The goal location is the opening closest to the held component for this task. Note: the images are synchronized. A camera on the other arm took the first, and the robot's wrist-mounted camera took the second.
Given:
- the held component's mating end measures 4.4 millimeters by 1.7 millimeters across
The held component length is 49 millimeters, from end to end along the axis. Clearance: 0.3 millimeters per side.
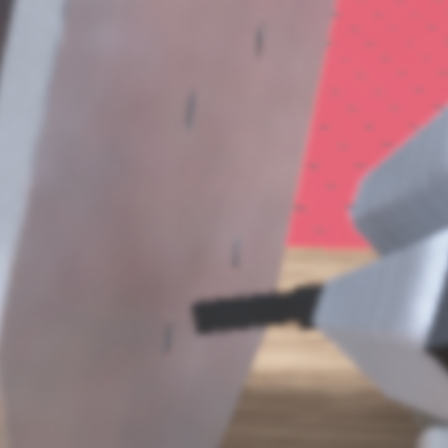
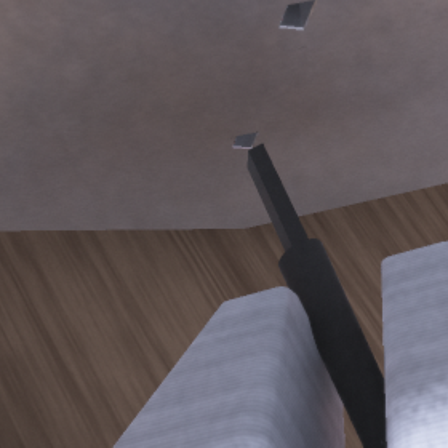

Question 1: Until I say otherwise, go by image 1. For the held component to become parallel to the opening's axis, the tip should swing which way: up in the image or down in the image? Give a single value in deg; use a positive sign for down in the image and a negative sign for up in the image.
-20

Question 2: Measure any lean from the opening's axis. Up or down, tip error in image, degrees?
Down 20°

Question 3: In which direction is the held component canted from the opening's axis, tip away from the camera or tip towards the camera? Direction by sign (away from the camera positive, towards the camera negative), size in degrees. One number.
-3

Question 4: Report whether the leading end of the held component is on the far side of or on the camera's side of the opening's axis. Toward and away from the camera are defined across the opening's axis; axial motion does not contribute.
Camera's side

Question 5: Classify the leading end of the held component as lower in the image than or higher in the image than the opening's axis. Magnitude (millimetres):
Higher, 3.0 mm

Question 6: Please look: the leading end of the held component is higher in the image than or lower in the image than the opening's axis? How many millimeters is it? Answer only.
Higher, 3.0 mm
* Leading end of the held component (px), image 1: (194, 320)
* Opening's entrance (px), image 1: (168, 338)
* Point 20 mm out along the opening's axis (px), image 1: (324, 376)
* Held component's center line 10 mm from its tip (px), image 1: (274, 311)
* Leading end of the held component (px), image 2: (254, 156)
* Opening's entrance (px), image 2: (245, 141)
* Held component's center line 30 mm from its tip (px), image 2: (377, 420)
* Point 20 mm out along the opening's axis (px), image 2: (270, 320)
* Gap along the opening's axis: 3.0 mm
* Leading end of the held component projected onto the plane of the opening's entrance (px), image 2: (250, 130)
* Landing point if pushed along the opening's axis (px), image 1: (171, 314)
